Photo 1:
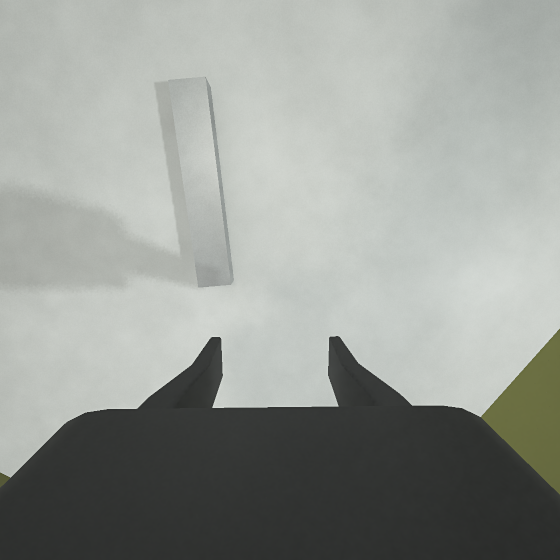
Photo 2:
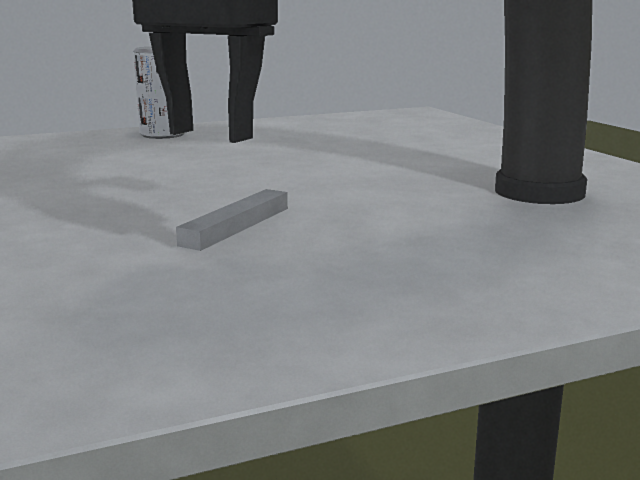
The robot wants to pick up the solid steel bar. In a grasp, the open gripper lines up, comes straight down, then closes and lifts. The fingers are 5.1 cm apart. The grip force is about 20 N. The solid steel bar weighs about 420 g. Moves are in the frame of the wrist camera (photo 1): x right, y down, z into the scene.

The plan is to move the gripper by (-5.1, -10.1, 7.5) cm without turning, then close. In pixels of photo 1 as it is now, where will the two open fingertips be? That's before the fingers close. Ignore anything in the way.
(171, 190) and (242, 190)

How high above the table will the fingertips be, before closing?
0.4 cm

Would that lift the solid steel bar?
Yes.
